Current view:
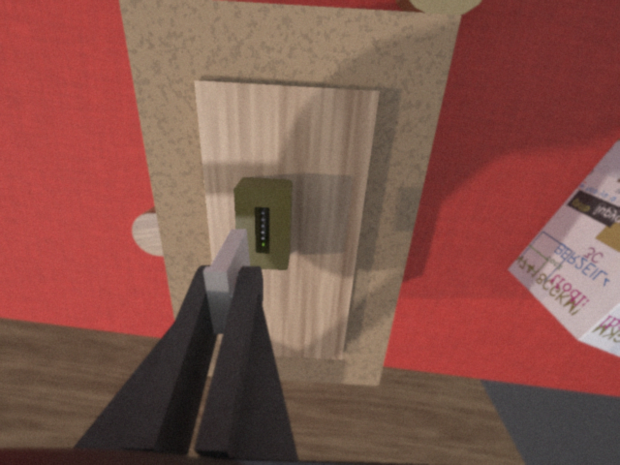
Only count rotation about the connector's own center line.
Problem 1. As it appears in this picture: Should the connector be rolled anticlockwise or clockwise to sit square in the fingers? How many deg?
0°
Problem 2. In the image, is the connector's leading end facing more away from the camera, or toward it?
Away
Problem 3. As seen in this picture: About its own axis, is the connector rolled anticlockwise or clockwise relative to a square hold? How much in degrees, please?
0°
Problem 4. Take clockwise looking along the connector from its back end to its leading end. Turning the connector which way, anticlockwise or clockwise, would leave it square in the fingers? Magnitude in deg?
0°
